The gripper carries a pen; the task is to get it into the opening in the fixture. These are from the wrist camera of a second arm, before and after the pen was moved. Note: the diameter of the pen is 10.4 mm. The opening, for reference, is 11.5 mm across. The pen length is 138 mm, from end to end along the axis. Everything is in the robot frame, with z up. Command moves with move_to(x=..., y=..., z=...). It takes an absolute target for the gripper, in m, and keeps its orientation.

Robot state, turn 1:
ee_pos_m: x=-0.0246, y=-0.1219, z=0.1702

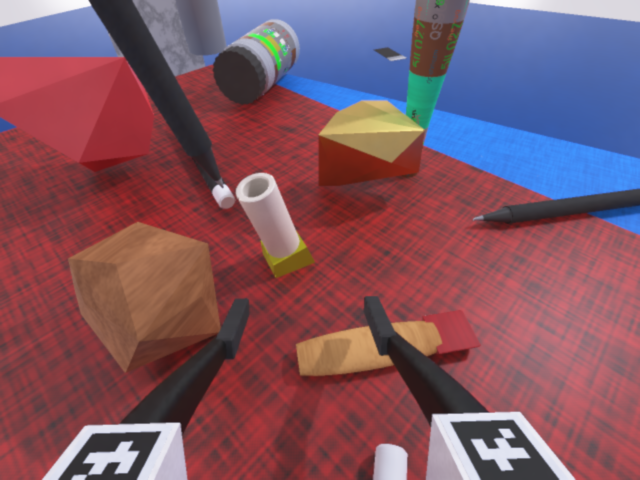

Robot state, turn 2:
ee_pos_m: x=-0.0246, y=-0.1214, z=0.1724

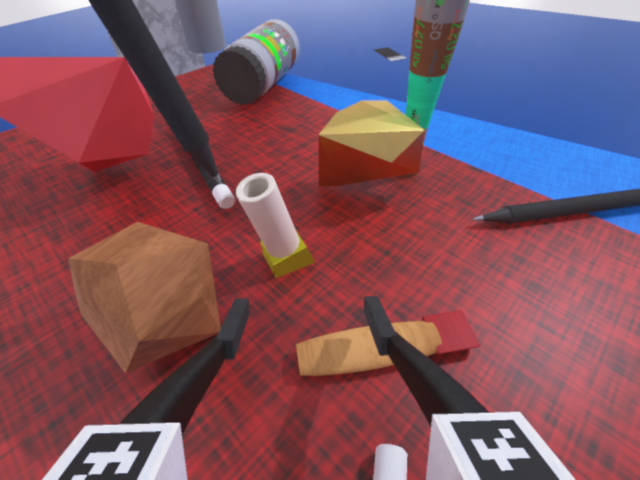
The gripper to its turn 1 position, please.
move_to(x=-0.0246, y=-0.1219, z=0.1702)

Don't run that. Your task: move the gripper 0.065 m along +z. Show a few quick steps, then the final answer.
Now at x=-0.0246, y=-0.1214, z=0.1724
Move by x=0.0000, y=0.0000, z=0.0650
x: -0.0246 + 0.0000 = -0.0246
y: -0.1214 + 0.0000 = -0.1214
z: 0.1724 + 0.0650 = 0.2374
=> move_to(x=-0.0246, y=-0.1214, z=0.2374)
